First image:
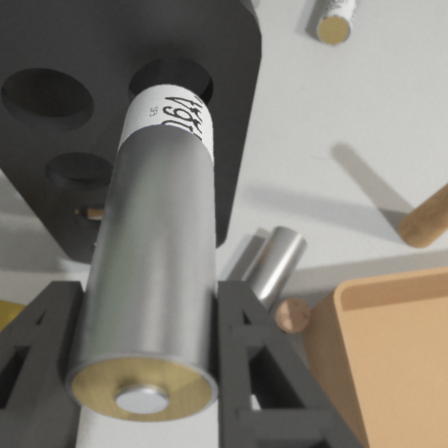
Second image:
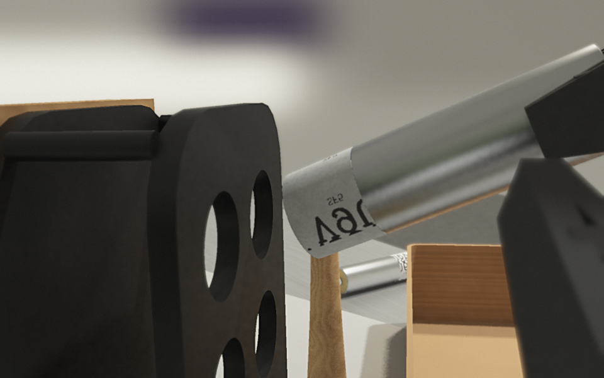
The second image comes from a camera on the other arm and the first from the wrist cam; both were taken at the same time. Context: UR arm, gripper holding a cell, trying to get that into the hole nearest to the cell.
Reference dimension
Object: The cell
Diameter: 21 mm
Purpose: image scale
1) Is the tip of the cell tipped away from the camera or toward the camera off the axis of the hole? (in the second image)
Away
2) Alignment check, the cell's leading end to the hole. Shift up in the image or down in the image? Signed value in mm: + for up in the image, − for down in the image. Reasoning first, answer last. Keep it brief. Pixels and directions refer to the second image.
Tip at (304, 216), hole at (262, 214)
Gap along the axis ≈ 10.5 mm
Pushed straight in, it lands at (260, 215)
Its miss has a component of 1.0 px down in the image
Scale that way ≈ 4.2 px/mm
Offset = 1.0 / 4.2 = 0.2 mm
=> 0.2
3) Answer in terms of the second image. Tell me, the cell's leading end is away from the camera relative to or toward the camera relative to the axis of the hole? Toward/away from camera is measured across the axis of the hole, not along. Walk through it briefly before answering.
The second image: tip at (304, 216), hole at (262, 214)
The first image: tip at (169, 128), hole at (171, 93)
Let g be the gap along the axis, d the offset away from the second image's camera, and s the offset downward in the second image
s ≈ 0.2 mm
In the second image it looks 9.8 mm out along the axis: 0.97 g + 0.25 d = 9.8
In the first image it looks -1.6 mm across the axis (right is positive): 0.97 d - 0.26 s = -1.6
Solving: g = 10.5 mm, d = -1.6 mm
=> Toward
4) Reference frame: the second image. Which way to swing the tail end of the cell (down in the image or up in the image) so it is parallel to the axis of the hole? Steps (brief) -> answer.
Tip at (304, 216)
50 mm back along its center line: (514, 133)
If it were straight, that would be at (528, 219)
The difference has a component of 83.3 px up in the image
At about 4.7 px/mm, that's 83.3 / 4.7 = 17.7 mm
Its tail end leans asin(17.7 / 50) = 21° that way, so its tip points down in the image
=> Down
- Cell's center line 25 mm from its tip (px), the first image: (162, 191)
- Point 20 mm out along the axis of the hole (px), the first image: (180, 162)
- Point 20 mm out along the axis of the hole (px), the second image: (345, 215)
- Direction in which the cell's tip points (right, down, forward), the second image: [-0.86, 0.36, 0.35]
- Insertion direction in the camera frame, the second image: [-0.98, -0.01, 0.18]
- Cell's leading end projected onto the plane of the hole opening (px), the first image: (164, 93)
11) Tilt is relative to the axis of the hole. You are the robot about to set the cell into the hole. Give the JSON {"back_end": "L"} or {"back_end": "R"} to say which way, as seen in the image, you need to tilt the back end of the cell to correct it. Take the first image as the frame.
{"back_end": "R"}
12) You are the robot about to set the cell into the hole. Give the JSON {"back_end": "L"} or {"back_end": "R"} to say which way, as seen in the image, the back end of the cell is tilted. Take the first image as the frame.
{"back_end": "L"}
